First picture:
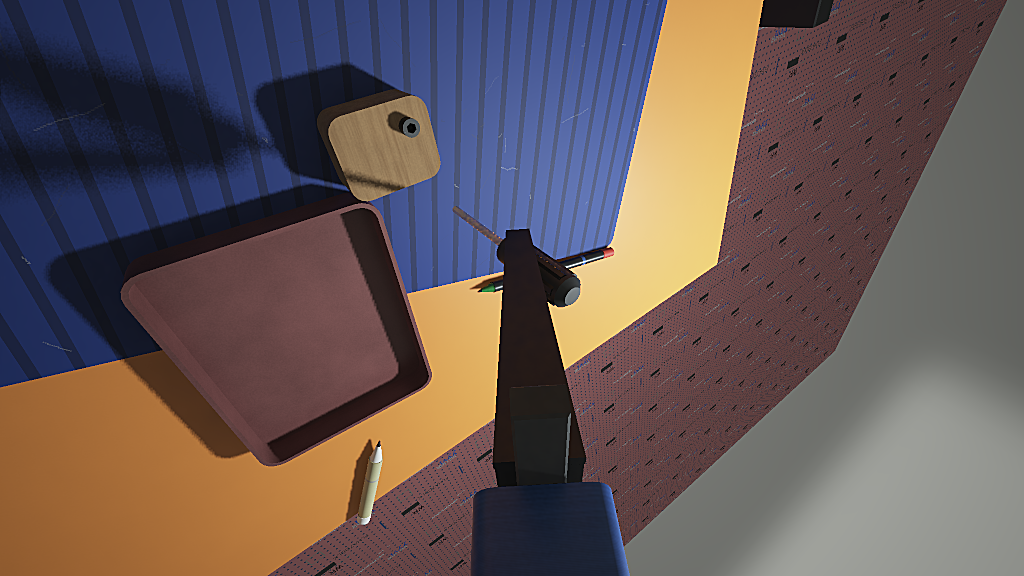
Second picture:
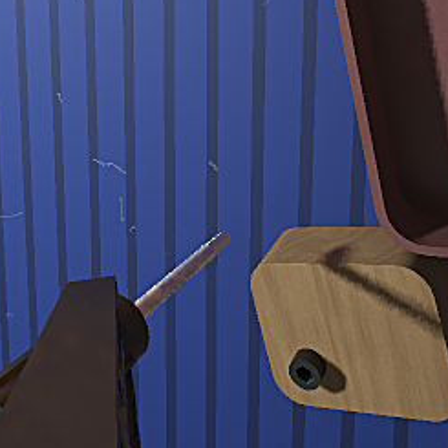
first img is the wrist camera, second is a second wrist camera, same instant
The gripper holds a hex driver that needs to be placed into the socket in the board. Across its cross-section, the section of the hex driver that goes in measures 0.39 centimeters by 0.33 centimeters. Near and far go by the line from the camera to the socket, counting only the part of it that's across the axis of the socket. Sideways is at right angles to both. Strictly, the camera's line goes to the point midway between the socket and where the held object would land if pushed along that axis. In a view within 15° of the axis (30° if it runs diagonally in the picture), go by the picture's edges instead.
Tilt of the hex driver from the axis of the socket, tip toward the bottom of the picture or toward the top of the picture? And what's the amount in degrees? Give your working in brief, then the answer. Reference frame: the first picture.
Tip at (455, 208)
50 mm back along its center line: (508, 248)
If it were straight, that would be at (504, 244)
The difference has a component of 5.3 px toward the bottom of the picture
At about 1.92 px/mm, that's 5.3 / 1.92 = 2.8 mm
Its rear end leans asin(2.8 / 50) = 3° that way, so its tip points toward the top of the picture
=> 3° up

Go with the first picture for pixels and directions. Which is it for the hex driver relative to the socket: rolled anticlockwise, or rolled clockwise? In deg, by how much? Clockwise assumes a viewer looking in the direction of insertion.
Hard to tell from this view: somewhere between 19° clockwise and 10° anticlockwise. A closer look or another angle would help.

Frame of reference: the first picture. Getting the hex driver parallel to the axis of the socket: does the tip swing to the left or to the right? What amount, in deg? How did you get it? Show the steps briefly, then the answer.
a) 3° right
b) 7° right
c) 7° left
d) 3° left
Tip at (455, 208)
50 mm back along its center line: (508, 248)
If it were straight, that would be at (504, 244)
The difference has a component of 4.9 px to the right
At about 1.91 px/mm, that's 4.9 / 1.91 = 2.6 mm
Its rear end leans asin(2.6 / 50) = 3° that way, so its tip points to the left
=> a

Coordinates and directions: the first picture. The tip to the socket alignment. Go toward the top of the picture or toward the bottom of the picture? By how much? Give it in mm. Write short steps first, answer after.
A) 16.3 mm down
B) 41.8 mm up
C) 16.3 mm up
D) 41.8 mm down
Tip at (455, 208), socket at (411, 128)
Gap along the axis ≈ 9.7 mm
Pushed straight in, it lands at (447, 203)
Its miss has a component of 79.8 px toward the bottom of the picture
Scale that way ≈ 1.91 px/mm
Offset = 79.8 / 1.91 = 41.8 mm
=> B

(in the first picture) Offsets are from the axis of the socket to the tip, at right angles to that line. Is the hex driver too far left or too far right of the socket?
right

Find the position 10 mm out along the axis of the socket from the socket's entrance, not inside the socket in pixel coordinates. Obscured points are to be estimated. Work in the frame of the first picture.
(419, 132)

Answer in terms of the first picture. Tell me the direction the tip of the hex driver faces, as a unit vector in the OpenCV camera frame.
[-0.59, -0.49, 0.64]

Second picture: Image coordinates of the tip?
(225, 237)

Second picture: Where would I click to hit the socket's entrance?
(304, 375)

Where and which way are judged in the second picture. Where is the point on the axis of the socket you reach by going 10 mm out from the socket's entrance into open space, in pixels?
(292, 397)

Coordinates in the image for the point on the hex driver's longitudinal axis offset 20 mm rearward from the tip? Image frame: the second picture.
(189, 268)

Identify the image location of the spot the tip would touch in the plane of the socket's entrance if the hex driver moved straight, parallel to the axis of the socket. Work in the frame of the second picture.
(238, 222)
